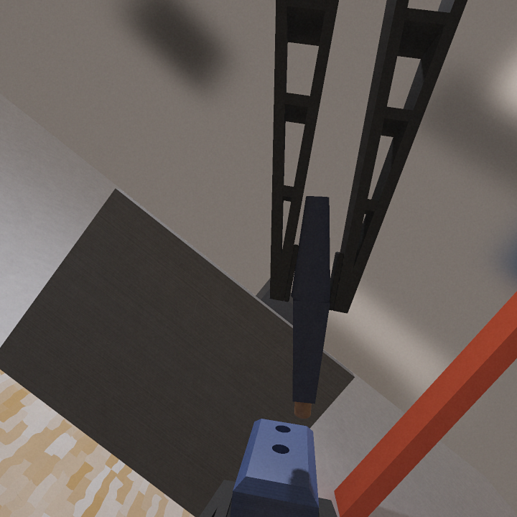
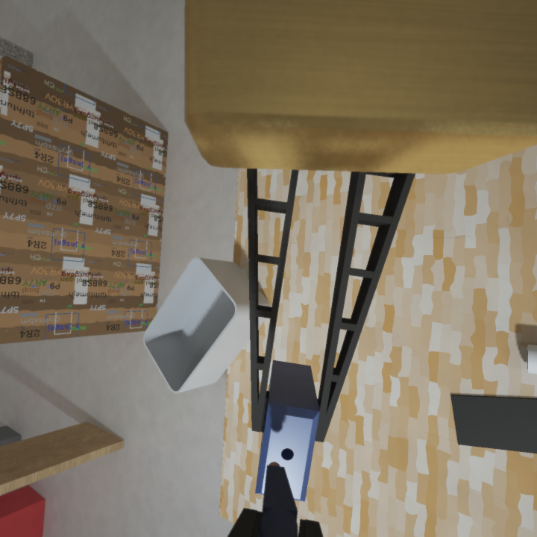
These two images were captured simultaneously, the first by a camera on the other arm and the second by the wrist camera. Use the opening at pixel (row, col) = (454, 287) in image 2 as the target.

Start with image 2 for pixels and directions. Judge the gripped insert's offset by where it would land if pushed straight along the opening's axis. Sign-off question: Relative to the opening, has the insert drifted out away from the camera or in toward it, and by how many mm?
In toward the camera, 1.6 mm
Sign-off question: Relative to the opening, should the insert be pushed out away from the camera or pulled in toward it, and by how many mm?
Out away from the camera, 1.6 mm
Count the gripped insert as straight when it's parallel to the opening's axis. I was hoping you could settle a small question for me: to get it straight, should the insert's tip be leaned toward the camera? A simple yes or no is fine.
Yes
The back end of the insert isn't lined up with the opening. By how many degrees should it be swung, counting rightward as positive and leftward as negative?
-3°
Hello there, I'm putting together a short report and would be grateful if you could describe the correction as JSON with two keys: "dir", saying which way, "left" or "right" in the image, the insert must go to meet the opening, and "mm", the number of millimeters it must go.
{"dir": "right", "mm": 4.7}
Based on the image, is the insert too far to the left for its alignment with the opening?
Yes
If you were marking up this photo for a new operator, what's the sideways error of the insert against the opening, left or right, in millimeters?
Left, 4.7 mm
